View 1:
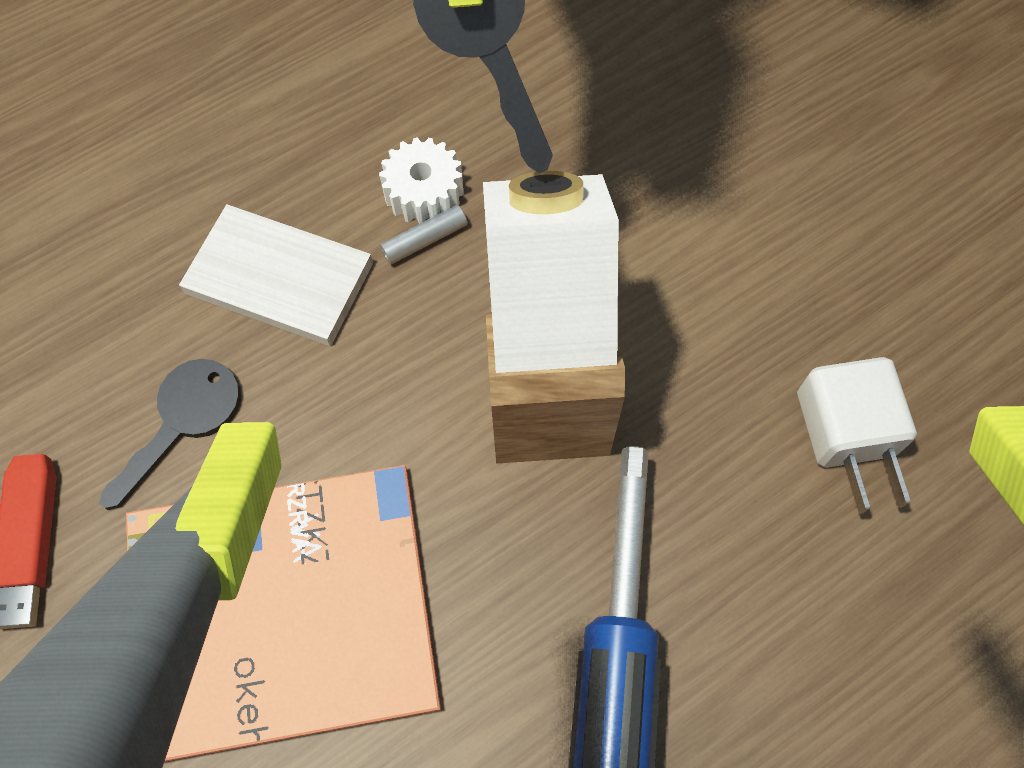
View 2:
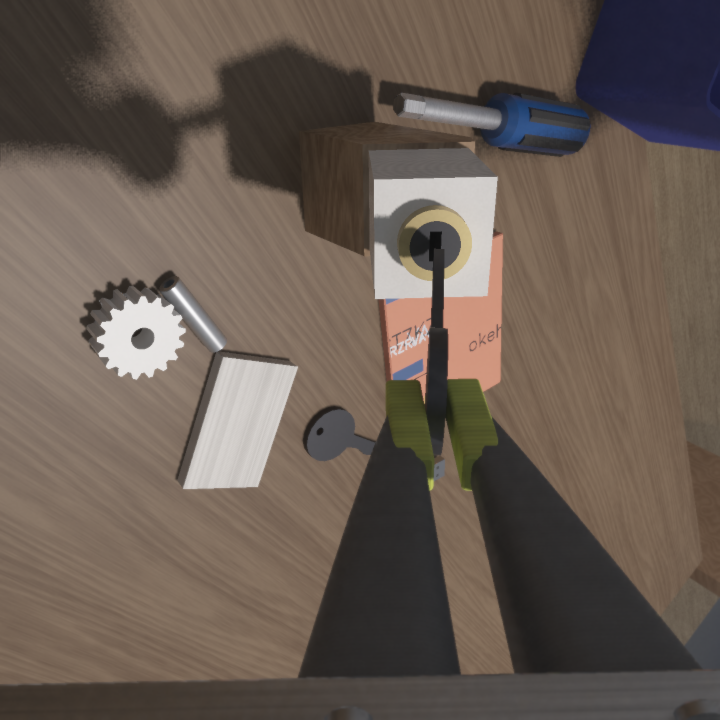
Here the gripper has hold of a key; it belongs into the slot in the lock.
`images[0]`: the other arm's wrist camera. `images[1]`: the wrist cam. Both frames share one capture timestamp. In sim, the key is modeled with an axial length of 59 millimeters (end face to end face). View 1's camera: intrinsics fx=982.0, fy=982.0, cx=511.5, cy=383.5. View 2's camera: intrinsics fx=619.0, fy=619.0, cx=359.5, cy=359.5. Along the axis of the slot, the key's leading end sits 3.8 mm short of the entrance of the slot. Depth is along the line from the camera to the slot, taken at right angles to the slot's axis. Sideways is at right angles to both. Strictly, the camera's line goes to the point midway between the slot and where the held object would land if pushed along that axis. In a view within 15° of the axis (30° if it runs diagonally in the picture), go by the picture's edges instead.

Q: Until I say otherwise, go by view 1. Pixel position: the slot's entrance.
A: (545, 184)
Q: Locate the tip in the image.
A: (543, 170)
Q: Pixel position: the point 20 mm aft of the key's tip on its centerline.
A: (512, 98)
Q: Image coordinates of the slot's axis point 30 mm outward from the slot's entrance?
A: (542, 68)
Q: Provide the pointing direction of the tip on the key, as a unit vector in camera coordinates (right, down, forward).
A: [0.40, 0.83, 0.40]
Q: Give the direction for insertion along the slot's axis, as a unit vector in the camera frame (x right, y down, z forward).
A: [0.05, 0.84, 0.53]
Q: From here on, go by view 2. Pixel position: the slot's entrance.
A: (435, 246)
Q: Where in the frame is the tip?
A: (438, 253)
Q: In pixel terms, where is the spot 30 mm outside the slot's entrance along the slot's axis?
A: (452, 288)
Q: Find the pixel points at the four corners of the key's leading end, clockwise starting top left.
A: (433, 249), (444, 249), (443, 256), (433, 256)
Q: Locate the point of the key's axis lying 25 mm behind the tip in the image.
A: (436, 321)
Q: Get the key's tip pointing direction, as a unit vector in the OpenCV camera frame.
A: [0.10, -0.75, 0.65]
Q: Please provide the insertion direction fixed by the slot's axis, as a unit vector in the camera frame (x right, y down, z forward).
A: [-0.02, -0.48, 0.88]
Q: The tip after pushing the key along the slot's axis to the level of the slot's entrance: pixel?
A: (436, 248)
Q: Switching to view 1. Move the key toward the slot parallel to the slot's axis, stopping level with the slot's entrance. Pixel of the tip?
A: (543, 184)
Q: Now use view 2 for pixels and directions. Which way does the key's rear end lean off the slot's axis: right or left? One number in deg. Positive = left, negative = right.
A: 14.6
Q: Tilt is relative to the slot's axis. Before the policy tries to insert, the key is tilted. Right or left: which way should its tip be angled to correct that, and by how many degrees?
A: Left, 14.6 degrees
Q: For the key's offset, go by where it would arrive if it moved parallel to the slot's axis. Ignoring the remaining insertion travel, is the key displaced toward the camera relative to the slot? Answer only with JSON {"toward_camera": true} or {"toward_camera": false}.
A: {"toward_camera": false}
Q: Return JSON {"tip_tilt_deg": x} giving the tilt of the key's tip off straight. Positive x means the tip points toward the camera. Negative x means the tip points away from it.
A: {"tip_tilt_deg": 16.5}
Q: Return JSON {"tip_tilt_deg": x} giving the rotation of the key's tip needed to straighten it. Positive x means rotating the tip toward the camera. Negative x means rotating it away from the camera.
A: {"tip_tilt_deg": -16.5}
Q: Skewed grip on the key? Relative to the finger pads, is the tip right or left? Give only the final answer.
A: right
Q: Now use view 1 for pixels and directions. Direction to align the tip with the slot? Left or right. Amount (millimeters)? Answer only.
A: 0.6 mm right
